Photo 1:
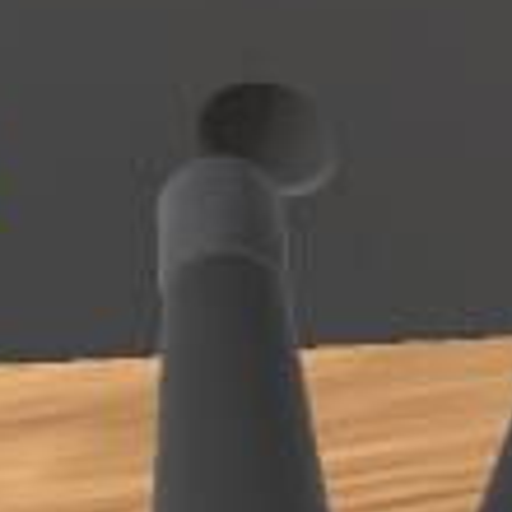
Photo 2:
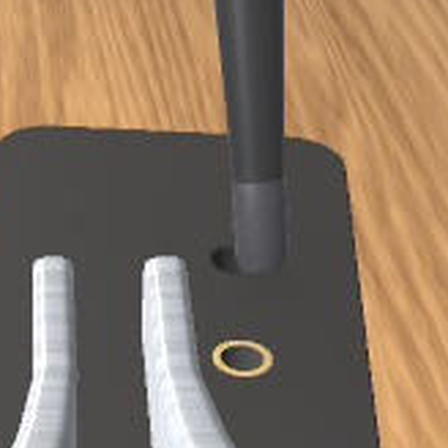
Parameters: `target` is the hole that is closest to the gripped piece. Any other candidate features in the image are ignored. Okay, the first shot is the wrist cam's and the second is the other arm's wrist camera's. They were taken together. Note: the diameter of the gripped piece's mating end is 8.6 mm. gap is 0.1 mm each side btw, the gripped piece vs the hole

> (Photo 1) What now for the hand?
Tilt the gripped piece's back end 12° left and 17° farther from the camera, pivoting on its leading end. Move the gripped piece 1.6 mm right and 5.4 mm closer to the camera. Then guide it straight in.
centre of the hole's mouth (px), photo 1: (268, 140)
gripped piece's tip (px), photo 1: (219, 199)
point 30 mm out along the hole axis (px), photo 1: (144, 450)
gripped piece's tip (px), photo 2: (263, 267)
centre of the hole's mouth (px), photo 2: (240, 258)
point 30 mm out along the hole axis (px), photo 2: (254, 94)
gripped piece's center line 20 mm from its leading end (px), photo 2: (256, 144)
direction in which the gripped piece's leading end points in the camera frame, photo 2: [0.09, 0.97, 0.24]
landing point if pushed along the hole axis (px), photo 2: (262, 274)
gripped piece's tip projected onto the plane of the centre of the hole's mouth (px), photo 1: (224, 186)

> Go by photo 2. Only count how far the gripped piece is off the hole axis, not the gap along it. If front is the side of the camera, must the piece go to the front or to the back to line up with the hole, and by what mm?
To the back, 4.1 mm.

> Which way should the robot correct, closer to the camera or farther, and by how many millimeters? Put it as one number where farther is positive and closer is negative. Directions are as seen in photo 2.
+4.1 mm
